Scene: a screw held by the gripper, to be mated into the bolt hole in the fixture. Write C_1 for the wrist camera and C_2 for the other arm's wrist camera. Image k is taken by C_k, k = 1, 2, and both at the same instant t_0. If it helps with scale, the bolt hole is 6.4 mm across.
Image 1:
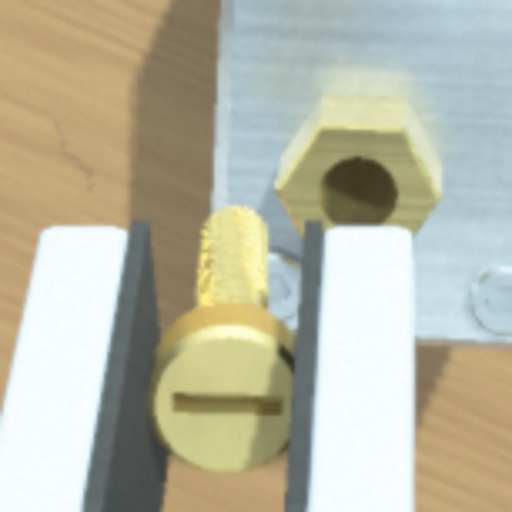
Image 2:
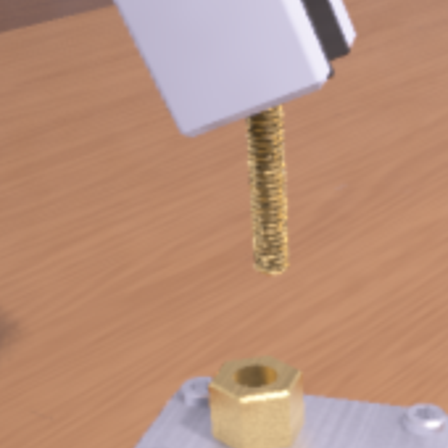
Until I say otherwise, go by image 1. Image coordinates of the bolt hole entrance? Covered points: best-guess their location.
[358, 194]

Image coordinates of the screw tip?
[234, 236]

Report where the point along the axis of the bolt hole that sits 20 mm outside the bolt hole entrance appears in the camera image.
[348, 280]

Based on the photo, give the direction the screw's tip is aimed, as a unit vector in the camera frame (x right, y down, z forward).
[-0.08, -0.20, 0.98]

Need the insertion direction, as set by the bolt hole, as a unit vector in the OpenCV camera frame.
[0.00, -0.23, 0.97]

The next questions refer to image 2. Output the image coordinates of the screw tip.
[271, 267]

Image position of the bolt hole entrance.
[255, 376]

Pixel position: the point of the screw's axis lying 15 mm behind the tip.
[266, 166]

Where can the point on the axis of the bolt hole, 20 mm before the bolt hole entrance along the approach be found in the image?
[246, 243]

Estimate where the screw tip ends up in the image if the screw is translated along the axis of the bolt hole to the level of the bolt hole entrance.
[276, 347]

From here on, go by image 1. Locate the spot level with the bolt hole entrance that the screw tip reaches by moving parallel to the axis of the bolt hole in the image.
[249, 184]

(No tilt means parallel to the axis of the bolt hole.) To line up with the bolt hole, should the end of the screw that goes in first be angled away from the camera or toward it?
toward

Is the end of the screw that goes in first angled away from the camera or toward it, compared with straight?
away

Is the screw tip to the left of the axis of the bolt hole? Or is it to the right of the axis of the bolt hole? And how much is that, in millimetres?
Left, 8.8 mm

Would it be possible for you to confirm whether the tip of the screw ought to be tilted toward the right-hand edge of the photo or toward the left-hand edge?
It ought to be tilted toward the right-hand edge.

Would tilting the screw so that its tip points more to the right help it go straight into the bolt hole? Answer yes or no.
yes

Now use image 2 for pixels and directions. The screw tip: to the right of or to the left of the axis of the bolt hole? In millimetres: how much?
Right, 3.2 mm

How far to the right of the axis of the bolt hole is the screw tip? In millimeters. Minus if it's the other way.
3.2
